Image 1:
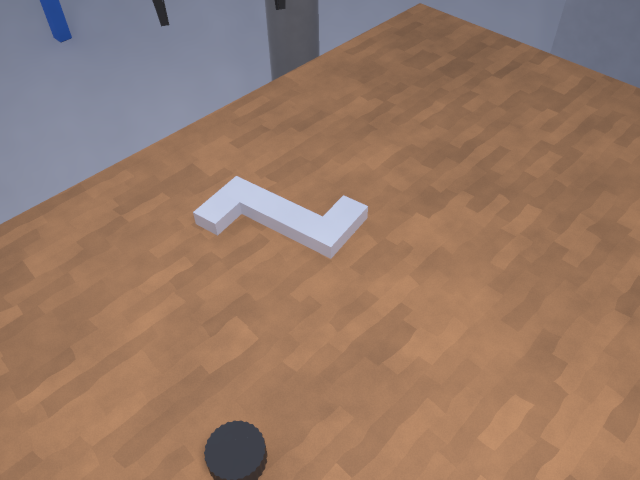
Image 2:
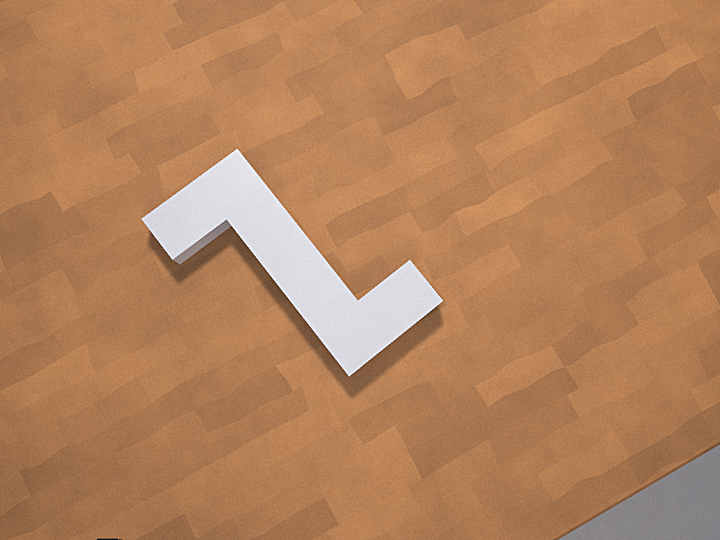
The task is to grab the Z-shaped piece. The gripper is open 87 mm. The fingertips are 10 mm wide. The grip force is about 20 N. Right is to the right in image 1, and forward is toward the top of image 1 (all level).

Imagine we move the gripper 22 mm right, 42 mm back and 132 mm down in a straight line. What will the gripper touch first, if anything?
Nothing
